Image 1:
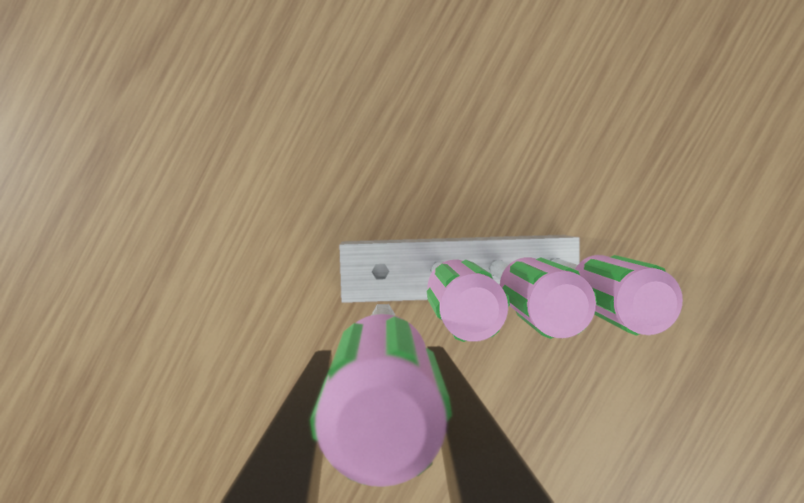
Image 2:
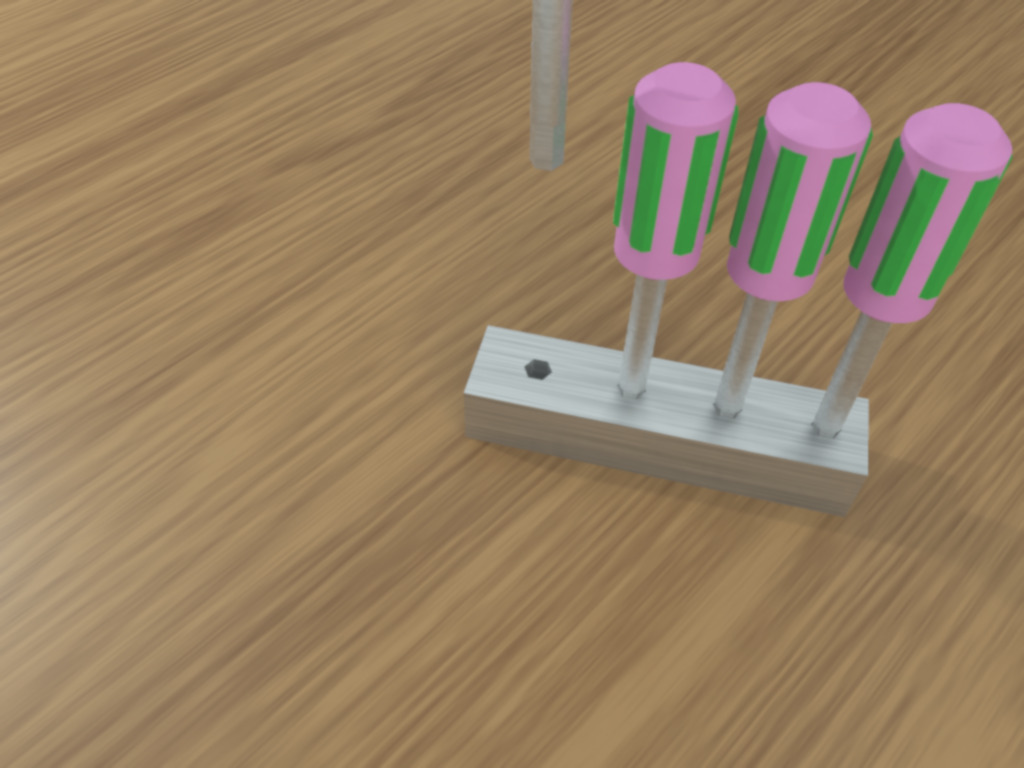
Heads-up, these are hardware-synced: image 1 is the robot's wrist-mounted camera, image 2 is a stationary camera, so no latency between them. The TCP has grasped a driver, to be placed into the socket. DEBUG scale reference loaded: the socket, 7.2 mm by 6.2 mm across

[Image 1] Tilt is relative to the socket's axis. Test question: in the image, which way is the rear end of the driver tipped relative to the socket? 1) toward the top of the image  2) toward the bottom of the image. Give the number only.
1
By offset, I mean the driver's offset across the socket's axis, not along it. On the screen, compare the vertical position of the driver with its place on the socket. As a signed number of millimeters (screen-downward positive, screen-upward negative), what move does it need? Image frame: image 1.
-4.0 mm
